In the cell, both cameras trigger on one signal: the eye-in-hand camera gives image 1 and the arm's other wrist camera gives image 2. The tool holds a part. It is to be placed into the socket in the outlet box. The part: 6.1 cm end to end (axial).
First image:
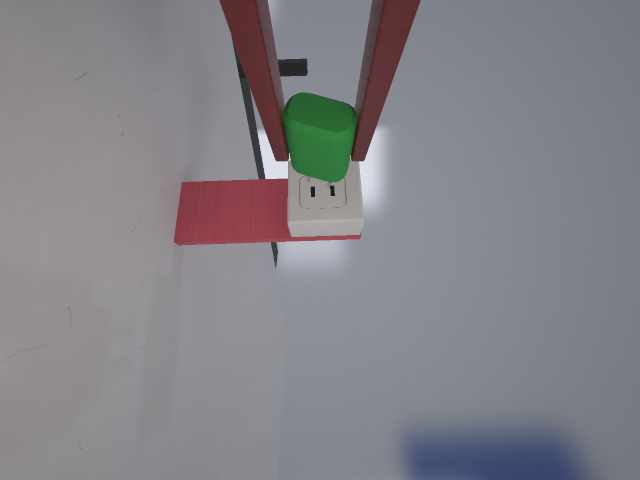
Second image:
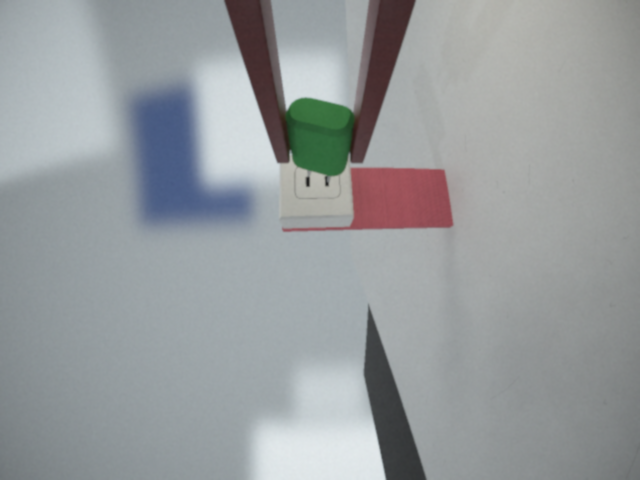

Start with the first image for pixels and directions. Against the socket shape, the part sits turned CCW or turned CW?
CW
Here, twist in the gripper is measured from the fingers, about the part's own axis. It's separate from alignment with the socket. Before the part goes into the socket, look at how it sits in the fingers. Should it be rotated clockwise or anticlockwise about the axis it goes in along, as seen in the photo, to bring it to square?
It should be rotated anticlockwise.
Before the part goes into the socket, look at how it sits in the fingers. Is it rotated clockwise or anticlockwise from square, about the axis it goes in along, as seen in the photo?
It's rotated clockwise from square.
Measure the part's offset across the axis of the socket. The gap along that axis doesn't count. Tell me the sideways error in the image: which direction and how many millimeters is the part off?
Left, 2 mm
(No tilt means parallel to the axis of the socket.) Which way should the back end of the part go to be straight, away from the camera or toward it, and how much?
Away from the camera, 4 degrees.
